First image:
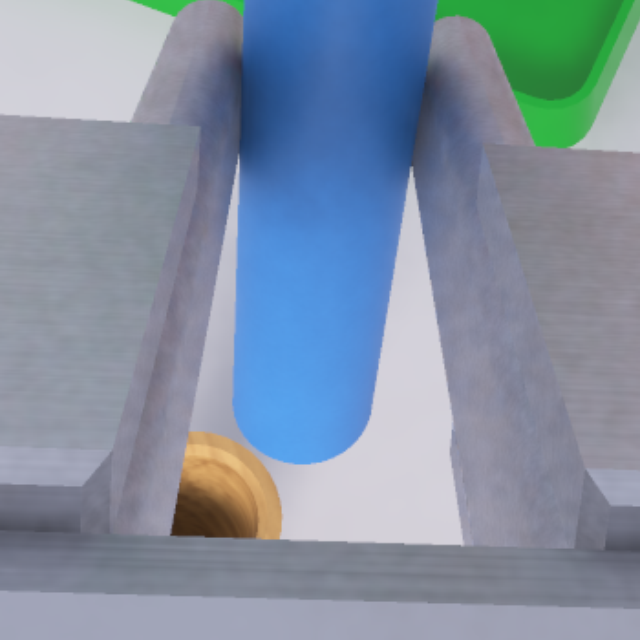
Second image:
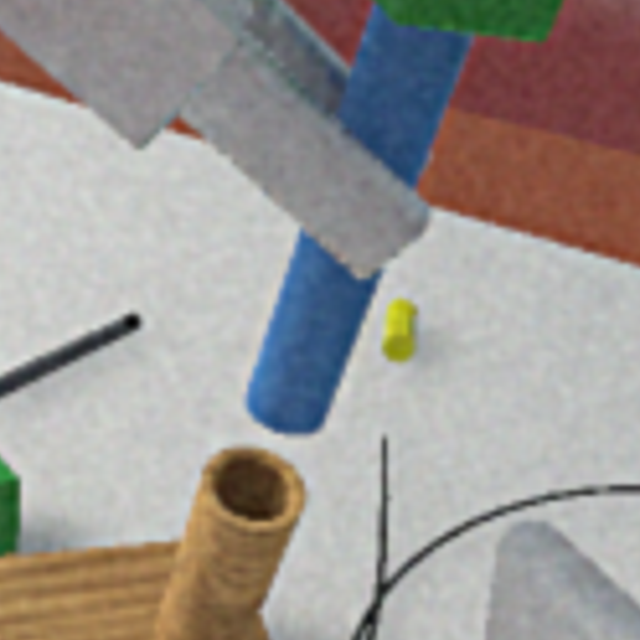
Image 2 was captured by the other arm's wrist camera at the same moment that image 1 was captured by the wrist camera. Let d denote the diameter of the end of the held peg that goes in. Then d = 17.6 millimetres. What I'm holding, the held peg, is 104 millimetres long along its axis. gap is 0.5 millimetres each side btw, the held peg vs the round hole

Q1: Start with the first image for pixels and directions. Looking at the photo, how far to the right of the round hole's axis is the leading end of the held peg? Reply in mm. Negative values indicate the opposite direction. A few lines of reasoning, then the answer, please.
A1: Tip at [302, 398], round hole at [195, 514]
Gap along the axis ≈ 34.9 mm
Pushed straight in, it lands at [249, 521]
Its miss has a component of 53.5 px right
Scale that way ≈ 7.0 px/mm
Offset = 53.5 / 7.0 = 7.6 mm
Answer: 7.6
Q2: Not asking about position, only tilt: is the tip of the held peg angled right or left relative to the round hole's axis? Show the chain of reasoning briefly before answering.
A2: Tip at [302, 398]
50 mm back along its center line: [328, 134]
If it were straight, that would be at [410, 149]
The difference has a component of 82.3 px left
At about 9.9 px/mm, that's 82.3 / 9.9 = 8.3 mm
Its rear end leans asin(8.3 / 50) = 10° that way, so its tip points right
Answer: right
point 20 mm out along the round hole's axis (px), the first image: [220, 446]
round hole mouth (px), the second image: [254, 486]
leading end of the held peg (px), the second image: [285, 409]
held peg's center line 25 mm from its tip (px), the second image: [320, 310]
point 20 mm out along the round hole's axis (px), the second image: [274, 430]
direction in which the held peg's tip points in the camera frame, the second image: [-0.25, 0.74, 0.62]
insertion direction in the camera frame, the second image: [-0.22, 0.63, 0.74]
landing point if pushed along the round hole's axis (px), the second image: [248, 512]
